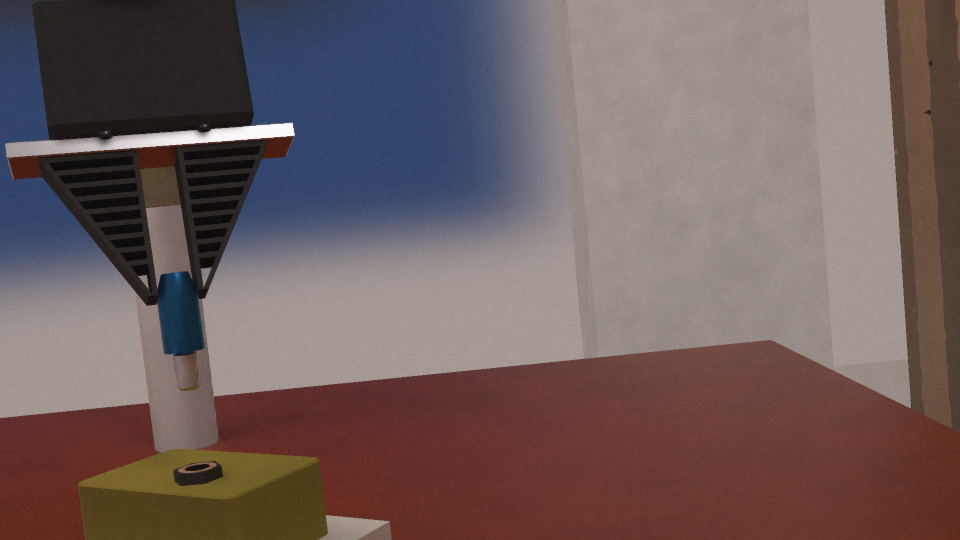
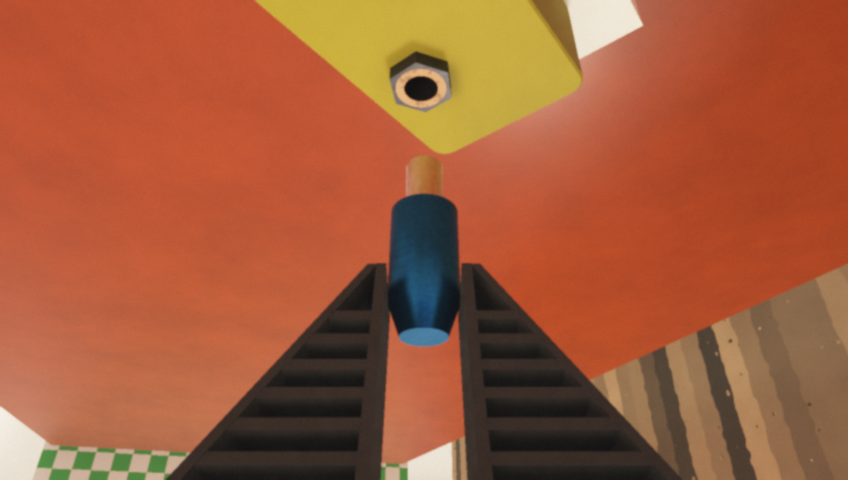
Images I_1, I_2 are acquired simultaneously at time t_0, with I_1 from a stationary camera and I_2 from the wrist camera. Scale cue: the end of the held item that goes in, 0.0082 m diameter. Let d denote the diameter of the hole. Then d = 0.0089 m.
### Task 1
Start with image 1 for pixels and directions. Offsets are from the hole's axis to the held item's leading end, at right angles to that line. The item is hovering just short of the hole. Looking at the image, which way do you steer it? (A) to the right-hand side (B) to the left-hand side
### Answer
B
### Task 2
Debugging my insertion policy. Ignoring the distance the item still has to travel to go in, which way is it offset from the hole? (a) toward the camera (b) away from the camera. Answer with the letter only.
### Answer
b
